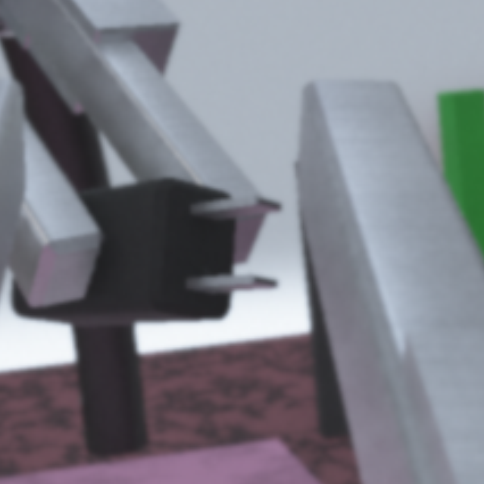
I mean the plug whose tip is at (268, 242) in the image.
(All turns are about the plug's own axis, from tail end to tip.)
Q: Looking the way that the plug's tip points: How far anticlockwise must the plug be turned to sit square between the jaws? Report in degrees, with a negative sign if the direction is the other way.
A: -18
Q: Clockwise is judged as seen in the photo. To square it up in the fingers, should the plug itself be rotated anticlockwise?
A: yes
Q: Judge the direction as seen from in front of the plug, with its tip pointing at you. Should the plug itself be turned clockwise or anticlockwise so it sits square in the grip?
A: anticlockwise
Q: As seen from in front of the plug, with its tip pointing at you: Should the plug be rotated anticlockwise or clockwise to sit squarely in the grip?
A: anticlockwise
